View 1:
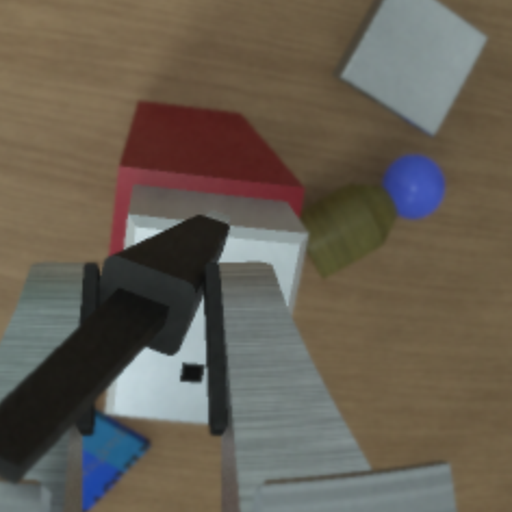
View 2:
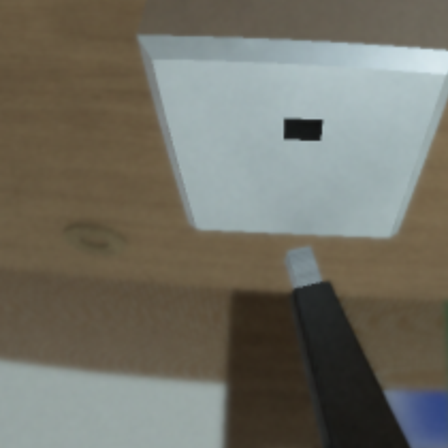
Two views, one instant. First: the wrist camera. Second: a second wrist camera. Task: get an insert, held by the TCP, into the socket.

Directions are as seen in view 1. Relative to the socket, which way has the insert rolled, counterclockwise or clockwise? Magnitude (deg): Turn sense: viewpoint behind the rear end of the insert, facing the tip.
7° clockwise

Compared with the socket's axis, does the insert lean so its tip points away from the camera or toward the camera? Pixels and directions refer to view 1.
Away

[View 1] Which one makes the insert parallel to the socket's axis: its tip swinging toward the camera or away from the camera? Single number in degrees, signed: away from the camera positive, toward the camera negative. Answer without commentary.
-5

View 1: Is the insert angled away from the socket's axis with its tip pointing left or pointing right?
Right

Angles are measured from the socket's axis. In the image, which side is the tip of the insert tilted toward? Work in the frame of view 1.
Right

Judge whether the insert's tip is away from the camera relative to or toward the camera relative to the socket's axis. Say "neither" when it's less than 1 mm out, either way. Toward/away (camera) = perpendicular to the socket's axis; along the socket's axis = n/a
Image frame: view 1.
Toward

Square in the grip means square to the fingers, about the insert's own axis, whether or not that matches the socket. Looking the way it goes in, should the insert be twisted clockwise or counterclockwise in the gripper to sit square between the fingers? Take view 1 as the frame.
It should be twisted counterclockwise in the gripper.
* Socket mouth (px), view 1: (192, 373)
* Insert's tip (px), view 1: (218, 223)
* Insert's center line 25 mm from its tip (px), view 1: (172, 273)
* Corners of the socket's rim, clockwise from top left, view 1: (182, 362), (205, 364), (201, 383), (179, 381)
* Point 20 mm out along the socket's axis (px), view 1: (197, 437)
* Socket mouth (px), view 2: (302, 129)
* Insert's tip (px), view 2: (297, 253)
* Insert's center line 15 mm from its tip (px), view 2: (328, 347)
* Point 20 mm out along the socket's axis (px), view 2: (295, 307)
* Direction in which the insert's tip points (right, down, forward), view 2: [-0.33, -0.84, 0.42]
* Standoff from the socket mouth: 1.8 mm
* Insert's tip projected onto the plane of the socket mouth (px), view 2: (297, 242)
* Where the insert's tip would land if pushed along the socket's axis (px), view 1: (217, 220)
